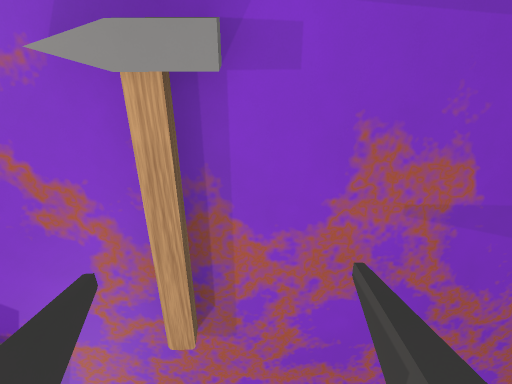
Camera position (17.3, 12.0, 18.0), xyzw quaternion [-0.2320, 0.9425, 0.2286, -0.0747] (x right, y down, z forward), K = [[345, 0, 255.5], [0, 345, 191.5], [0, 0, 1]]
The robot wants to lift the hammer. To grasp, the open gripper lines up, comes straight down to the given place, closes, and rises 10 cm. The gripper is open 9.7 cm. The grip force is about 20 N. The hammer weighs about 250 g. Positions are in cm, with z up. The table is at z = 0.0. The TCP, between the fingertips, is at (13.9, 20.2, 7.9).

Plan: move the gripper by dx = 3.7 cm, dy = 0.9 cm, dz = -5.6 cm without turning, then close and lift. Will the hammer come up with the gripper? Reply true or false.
false
